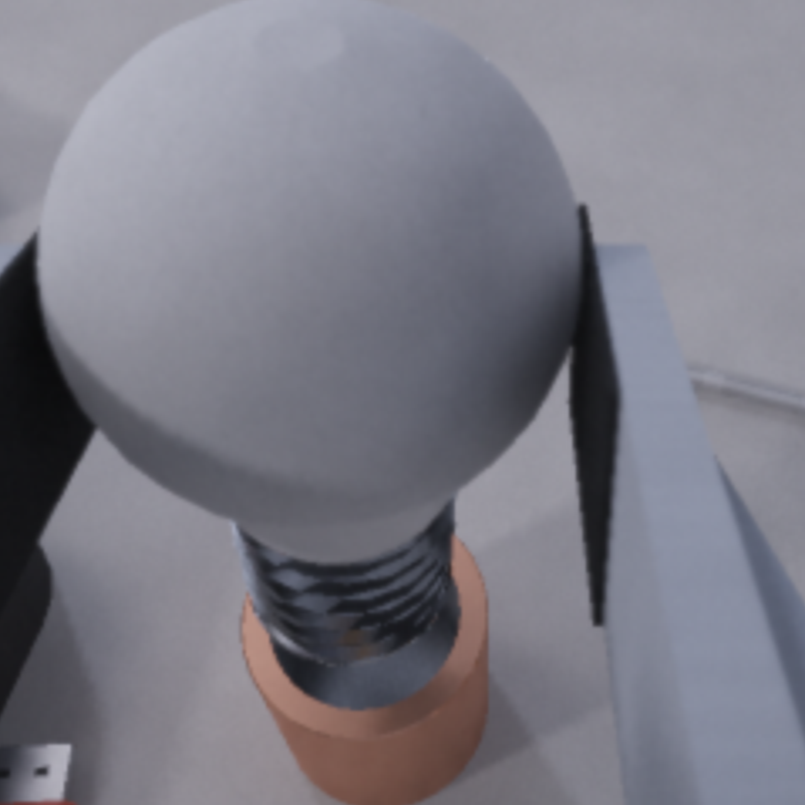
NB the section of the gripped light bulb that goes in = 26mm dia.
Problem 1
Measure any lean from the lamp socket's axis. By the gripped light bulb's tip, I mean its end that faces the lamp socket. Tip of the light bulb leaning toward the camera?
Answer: Yes

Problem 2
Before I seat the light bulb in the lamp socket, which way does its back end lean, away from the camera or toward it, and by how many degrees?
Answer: Away from the camera, by 4 degrees.

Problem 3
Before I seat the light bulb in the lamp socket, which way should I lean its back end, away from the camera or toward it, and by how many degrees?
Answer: Toward the camera, by 4 degrees.

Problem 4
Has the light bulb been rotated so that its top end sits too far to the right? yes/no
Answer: yes

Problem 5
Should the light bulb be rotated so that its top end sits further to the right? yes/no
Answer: no

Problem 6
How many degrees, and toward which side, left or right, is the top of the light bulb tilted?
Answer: 4 degrees, right

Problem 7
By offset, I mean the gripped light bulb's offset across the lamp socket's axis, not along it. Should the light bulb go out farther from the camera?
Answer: Yes
